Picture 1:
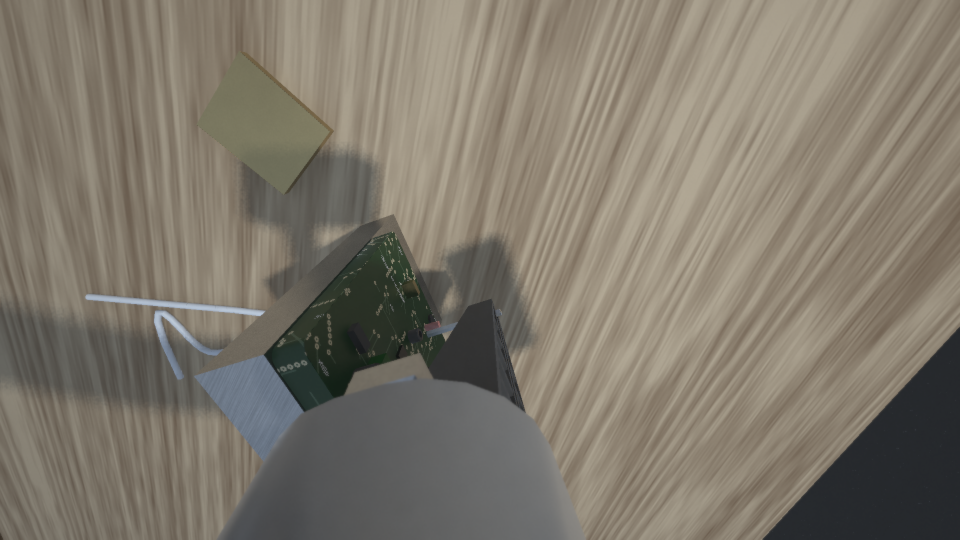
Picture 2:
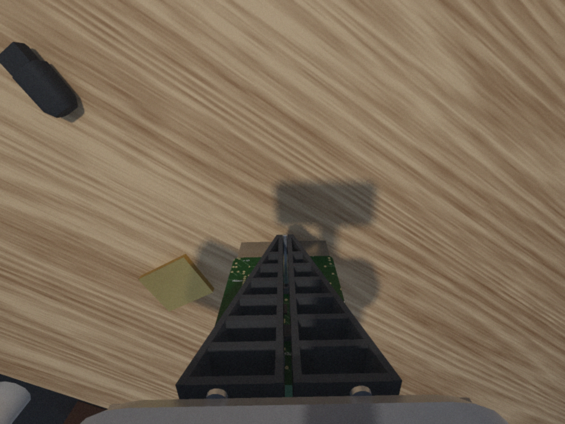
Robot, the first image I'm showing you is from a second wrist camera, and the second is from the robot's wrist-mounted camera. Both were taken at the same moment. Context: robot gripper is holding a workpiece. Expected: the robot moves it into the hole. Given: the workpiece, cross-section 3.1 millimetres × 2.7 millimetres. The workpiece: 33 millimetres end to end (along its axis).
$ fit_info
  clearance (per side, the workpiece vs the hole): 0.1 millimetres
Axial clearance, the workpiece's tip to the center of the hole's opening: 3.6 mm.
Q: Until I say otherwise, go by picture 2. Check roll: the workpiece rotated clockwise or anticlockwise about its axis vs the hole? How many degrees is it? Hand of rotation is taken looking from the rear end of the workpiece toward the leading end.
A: Hard to tell from this view: probably between 41 deg clockwise and 13 deg anticlockwise. A closer look or another angle would help.

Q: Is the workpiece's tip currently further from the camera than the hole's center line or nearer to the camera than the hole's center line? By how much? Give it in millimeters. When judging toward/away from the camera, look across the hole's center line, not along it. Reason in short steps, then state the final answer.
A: Picture 2: leading end at [286, 282], hole at [286, 285]
Picture 1: leading end at [427, 334], hole at [420, 334]
Let g be the gap along the axis, d the offset away from picture 2's camera, and s the offset to the right in picture 2
s ≈ 0.0 mm
In picture 2 it looks 1.5 mm out along the axis: 0.76 g + 0.65 d = 1.5
In picture 1 it looks 0.9 mm across the axis (down is positive): -0.5 d + 0.87 s = 0.9
Solving: g = 3.5 mm, d = -1.8 mm
Answer: nearer, 1.8 mm

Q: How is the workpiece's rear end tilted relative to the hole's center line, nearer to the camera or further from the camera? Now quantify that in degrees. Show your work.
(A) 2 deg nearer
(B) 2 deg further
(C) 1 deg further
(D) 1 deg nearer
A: Leading end at [286, 282]
30 mm back along its center line: [285, 239]
If it were straight, that would be at [284, 240]
The difference has a component of 1.0 px further from the camera
At about 0.93 px/mm, that's 1.0 / 0.93 = 1.1 mm
Its rear end leans asin(1.1 / 30) = 2° that way, so its leading end points nearer to the camera
Answer: B

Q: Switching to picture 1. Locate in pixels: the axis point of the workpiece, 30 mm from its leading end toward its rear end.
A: [493, 314]

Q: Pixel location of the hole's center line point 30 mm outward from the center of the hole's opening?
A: [485, 315]

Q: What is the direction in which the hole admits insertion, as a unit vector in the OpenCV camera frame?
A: [-0.94, 0.30, 0.17]

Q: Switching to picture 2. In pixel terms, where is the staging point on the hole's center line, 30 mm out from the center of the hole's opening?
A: [285, 244]

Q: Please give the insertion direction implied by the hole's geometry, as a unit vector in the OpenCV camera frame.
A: [0.03, 0.90, 0.43]

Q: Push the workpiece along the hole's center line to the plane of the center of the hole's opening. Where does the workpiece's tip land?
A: [286, 287]

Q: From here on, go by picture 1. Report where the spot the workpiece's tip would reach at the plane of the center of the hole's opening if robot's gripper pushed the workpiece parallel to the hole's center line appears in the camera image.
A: [419, 336]
